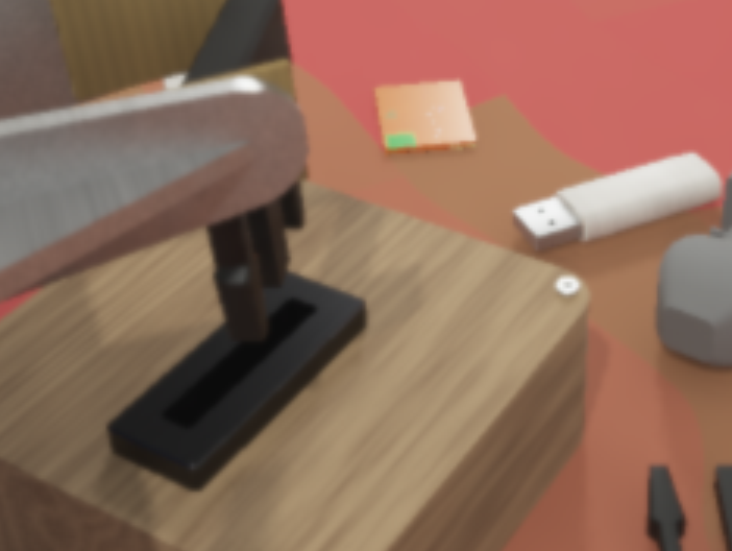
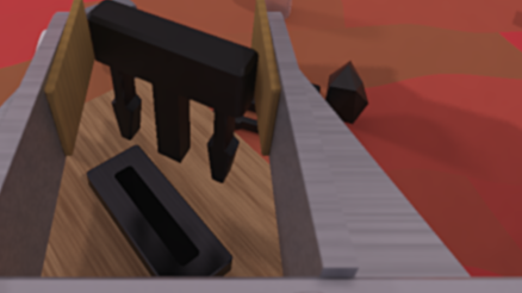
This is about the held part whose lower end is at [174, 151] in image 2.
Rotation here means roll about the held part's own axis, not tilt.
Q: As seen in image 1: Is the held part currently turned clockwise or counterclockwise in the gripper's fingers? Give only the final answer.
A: Clockwise
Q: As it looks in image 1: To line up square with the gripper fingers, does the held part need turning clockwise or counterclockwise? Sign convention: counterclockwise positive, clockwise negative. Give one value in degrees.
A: 28
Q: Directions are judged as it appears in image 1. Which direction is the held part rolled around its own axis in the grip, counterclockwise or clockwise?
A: Clockwise
